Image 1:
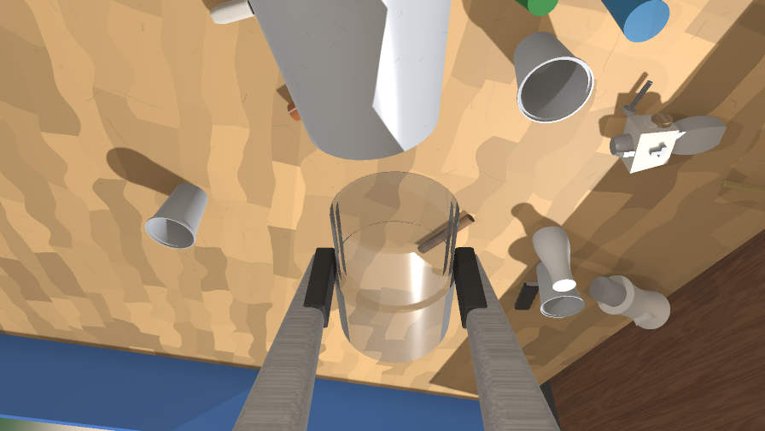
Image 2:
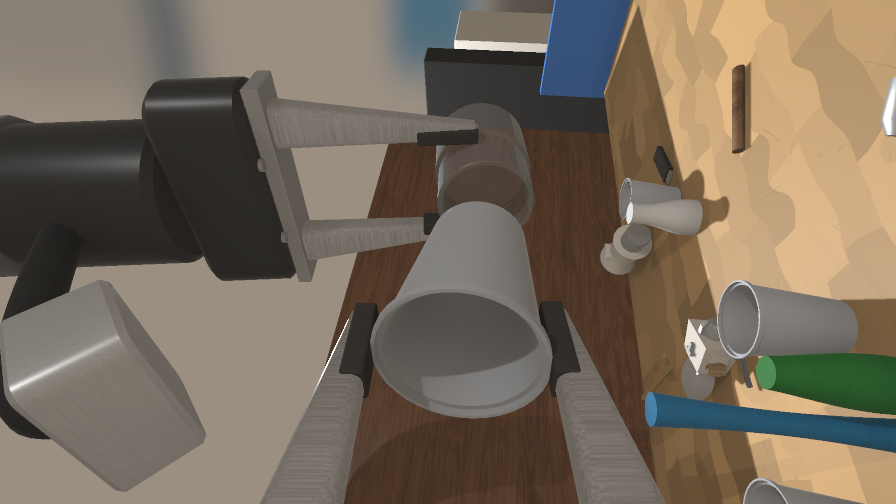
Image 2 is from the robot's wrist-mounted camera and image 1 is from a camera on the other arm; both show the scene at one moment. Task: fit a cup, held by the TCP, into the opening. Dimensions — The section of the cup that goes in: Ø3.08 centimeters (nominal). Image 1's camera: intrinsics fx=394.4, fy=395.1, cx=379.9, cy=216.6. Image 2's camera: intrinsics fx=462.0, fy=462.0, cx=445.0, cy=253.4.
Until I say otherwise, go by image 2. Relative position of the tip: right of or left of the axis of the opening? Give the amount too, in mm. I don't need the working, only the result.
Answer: Left, 3.8 mm
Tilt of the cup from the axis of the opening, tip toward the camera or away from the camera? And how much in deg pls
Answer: Away, 6°
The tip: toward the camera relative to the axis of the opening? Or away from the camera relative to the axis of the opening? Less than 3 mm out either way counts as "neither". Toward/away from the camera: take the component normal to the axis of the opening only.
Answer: Toward
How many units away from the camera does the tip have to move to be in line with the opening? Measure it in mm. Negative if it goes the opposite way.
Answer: 5.4
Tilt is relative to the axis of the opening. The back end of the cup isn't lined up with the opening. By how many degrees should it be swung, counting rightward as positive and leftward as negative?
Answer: +7°
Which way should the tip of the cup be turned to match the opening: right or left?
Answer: Left
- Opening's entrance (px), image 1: [394, 206]
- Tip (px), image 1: [372, 117]
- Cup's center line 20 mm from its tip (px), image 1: [358, 30]
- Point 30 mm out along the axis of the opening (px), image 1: [393, 109]
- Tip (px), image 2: [478, 242]
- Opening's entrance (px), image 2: [485, 204]
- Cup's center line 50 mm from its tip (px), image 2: [460, 354]
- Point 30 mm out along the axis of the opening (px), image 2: [490, 253]
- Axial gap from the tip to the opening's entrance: 30.3 mm
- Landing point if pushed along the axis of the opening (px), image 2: [474, 193]
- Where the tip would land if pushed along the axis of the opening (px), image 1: [376, 216]
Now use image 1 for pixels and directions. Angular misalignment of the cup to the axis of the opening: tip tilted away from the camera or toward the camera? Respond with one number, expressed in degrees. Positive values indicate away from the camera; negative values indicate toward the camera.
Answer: 7
